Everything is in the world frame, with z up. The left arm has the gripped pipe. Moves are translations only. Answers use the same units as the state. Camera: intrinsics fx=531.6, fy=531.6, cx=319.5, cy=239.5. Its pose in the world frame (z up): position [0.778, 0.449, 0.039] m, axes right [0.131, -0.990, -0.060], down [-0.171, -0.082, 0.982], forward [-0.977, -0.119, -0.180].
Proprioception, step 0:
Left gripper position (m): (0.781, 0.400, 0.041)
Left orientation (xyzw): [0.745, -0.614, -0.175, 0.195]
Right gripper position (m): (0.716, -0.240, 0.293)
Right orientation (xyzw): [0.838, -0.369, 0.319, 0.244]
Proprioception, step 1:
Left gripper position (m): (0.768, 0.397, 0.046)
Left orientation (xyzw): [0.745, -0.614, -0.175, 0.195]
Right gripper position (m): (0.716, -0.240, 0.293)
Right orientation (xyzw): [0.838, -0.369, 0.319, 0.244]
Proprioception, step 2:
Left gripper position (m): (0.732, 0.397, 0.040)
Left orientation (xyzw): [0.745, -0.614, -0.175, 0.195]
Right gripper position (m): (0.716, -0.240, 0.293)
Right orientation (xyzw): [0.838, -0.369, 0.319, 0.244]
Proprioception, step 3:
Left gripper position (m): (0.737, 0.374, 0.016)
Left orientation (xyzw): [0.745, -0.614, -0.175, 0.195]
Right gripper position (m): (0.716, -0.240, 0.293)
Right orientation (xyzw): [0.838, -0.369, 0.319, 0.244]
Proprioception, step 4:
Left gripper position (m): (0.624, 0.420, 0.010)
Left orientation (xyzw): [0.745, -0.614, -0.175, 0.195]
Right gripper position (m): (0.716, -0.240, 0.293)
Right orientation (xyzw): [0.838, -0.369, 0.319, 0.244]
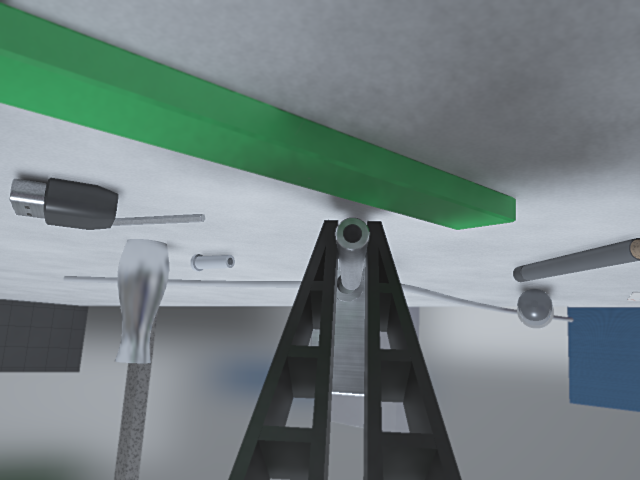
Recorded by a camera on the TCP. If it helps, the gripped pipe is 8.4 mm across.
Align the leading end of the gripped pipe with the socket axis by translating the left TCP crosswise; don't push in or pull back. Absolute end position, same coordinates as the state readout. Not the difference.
(0.623, 0.423, 0.010)
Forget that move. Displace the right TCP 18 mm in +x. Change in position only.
(0.018, 0.000, 0.000)
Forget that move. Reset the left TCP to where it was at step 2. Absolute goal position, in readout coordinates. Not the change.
(0.732, 0.397, 0.040)
